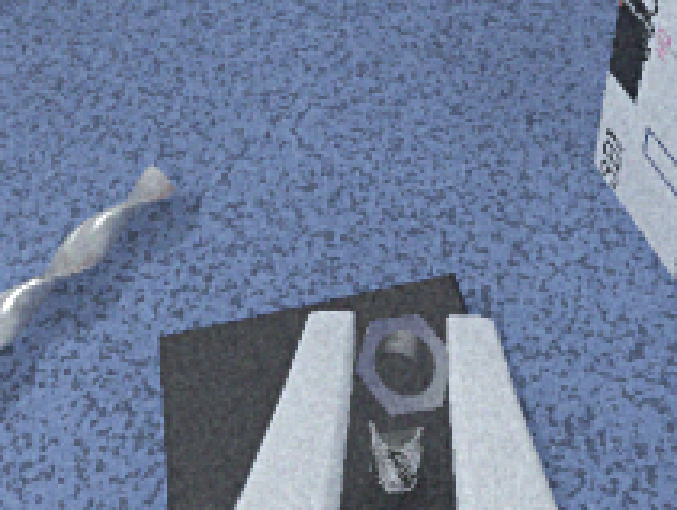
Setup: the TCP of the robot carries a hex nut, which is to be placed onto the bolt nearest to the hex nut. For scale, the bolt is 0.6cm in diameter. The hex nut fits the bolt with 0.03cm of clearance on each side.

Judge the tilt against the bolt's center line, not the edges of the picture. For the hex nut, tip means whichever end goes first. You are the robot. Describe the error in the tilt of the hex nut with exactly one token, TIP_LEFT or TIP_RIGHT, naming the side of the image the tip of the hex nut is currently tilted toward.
TIP_LEFT
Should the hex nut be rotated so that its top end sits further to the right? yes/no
no
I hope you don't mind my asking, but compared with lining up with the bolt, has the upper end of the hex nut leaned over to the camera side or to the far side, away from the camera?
Camera side
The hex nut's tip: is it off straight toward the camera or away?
Away, by 8°.
